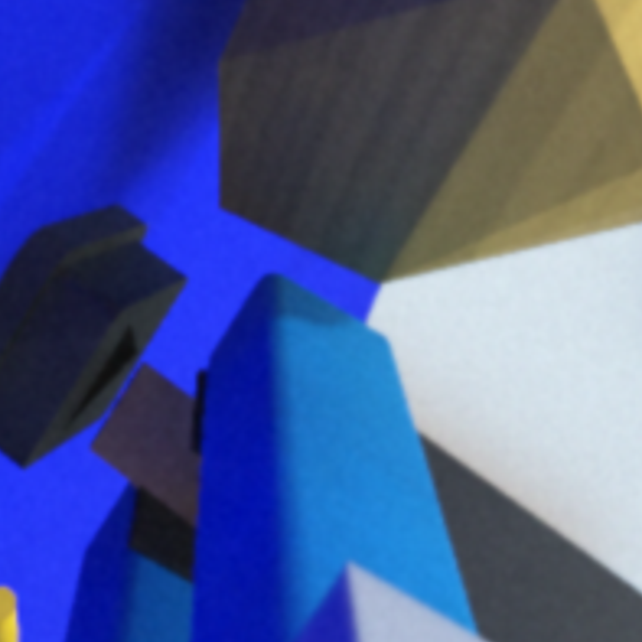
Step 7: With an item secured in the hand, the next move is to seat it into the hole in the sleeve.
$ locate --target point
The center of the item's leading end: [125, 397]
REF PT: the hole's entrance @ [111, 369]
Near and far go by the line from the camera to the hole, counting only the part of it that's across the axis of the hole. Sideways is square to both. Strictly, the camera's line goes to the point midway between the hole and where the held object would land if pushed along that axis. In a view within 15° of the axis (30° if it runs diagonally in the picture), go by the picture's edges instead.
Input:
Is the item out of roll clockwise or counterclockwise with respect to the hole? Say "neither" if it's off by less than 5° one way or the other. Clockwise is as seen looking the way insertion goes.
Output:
neither
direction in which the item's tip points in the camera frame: [-0.81, -0.54, 0.25]
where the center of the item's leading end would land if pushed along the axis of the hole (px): [105, 381]
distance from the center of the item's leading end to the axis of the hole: 2.2 mm
